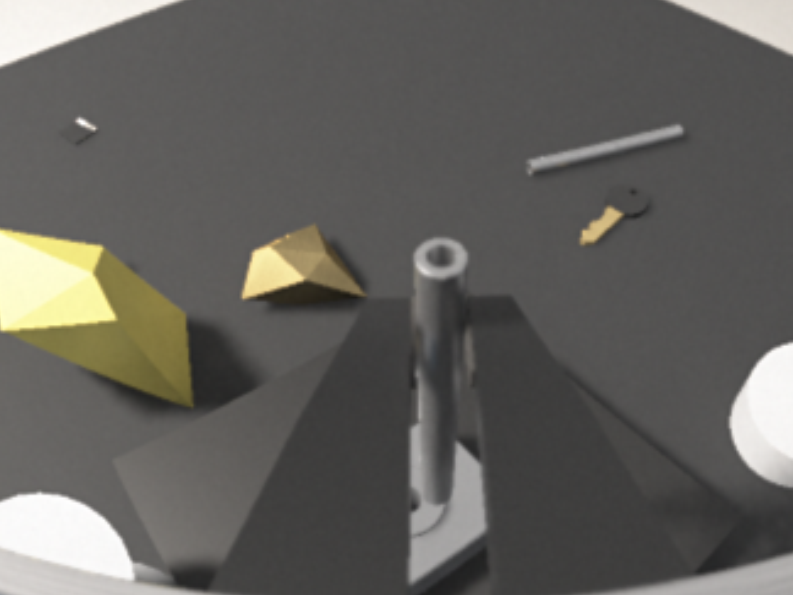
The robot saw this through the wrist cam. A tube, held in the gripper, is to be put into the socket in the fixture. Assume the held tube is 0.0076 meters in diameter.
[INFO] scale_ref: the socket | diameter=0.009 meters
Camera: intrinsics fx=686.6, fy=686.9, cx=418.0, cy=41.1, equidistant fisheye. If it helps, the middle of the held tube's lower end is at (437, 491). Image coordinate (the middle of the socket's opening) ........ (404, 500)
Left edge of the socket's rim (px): (388, 500)
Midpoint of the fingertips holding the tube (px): (439, 304)
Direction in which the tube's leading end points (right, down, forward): [0.01, 0.86, 0.51]
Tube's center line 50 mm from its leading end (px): (439, 392)
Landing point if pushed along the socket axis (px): (436, 519)
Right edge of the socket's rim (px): (421, 499)
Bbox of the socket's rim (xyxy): [388, 485, 421, 514]

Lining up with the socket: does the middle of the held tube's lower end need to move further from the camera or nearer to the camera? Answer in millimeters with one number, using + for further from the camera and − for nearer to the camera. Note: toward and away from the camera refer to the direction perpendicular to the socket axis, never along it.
6.2

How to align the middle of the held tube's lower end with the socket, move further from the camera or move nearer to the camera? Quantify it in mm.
Further, 6.2 mm
